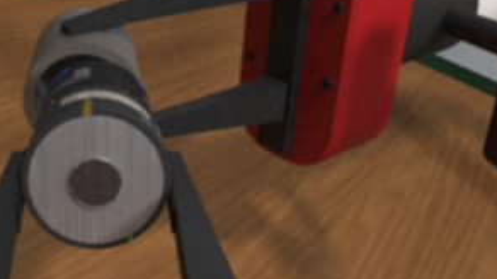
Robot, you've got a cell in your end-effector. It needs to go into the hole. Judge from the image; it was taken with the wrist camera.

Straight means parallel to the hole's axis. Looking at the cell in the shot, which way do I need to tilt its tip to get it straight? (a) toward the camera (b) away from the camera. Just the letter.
a

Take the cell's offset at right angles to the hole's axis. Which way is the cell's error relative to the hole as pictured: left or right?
Right

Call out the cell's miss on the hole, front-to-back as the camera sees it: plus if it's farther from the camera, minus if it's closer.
-4.0 mm
